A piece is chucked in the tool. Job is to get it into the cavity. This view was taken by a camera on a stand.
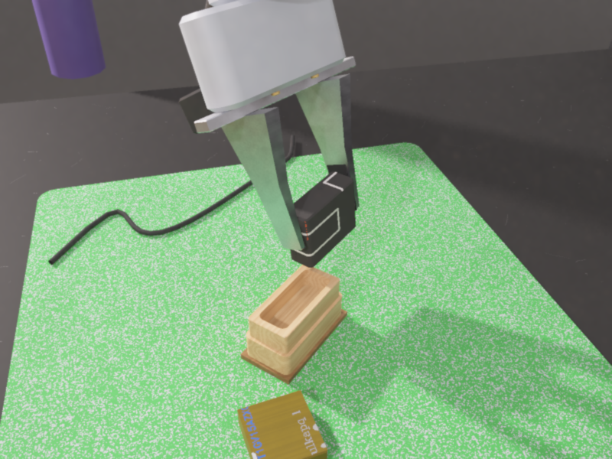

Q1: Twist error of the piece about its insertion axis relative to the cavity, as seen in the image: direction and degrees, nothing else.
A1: clockwise 4.9°
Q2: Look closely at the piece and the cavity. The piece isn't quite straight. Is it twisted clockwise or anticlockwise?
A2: clockwise
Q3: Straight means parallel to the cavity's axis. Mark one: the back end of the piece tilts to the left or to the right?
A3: left
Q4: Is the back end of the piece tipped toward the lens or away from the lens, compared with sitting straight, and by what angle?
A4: Toward the lens, 2.7°
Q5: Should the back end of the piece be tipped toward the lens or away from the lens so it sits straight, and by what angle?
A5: Away from the lens, 2.7°
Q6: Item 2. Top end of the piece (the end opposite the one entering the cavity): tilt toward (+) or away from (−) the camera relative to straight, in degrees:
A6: 2.7°
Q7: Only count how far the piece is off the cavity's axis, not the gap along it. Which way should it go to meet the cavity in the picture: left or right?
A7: Left
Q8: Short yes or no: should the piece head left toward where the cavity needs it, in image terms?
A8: Yes
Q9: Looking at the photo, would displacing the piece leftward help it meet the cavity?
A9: Yes
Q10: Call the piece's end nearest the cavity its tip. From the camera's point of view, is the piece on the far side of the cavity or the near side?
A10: The far side
